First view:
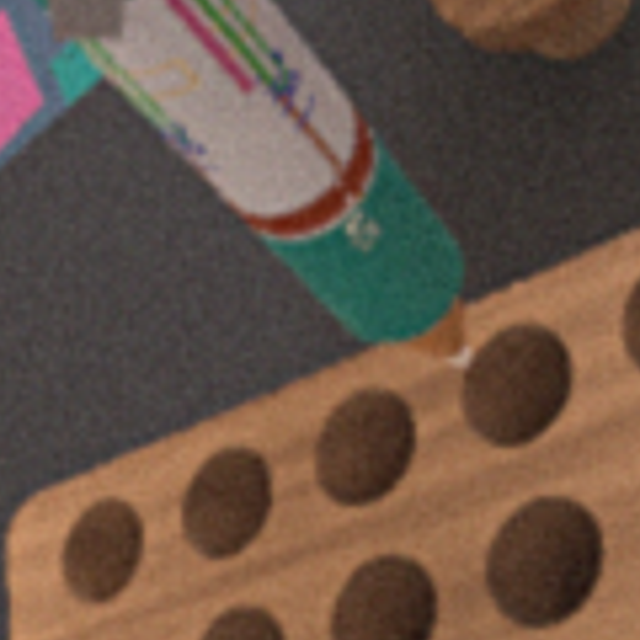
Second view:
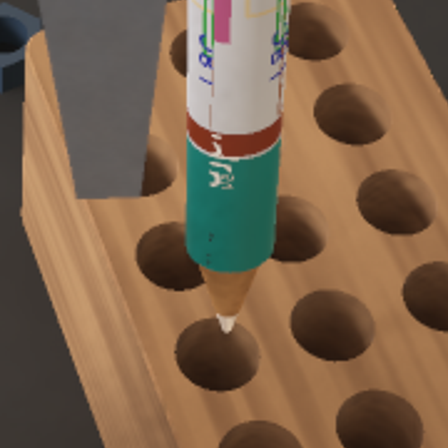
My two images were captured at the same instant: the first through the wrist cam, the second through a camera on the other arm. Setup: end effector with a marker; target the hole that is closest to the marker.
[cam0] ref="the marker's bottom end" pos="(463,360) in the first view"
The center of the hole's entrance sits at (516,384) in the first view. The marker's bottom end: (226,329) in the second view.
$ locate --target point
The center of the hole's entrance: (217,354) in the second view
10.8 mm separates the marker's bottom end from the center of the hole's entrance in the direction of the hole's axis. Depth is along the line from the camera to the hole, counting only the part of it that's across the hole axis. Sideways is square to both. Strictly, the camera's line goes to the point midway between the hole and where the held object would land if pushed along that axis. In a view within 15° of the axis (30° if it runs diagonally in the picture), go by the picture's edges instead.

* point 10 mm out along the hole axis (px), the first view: (474,359)
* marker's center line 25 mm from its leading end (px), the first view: (388,269)
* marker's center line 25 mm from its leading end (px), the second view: (230,229)
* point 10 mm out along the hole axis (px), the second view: (224,326)
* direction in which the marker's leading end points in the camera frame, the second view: [0.07, 0.66, 0.75]
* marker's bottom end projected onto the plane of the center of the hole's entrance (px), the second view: (219,358)
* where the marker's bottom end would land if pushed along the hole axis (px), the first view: (509,387)

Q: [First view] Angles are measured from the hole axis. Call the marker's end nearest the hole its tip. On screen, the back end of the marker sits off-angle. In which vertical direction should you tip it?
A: Down

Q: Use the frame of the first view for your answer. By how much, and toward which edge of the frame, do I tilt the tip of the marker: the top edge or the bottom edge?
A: 10.3° toward the top edge

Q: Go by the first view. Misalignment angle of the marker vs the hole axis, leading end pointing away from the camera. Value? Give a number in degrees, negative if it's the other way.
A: 8.5

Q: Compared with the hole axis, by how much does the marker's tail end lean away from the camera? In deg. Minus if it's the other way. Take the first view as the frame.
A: -8.5

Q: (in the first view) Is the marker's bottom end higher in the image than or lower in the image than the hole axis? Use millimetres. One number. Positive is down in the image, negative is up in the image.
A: 0.8

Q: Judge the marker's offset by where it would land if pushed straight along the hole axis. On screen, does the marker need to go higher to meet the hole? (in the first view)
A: Yes
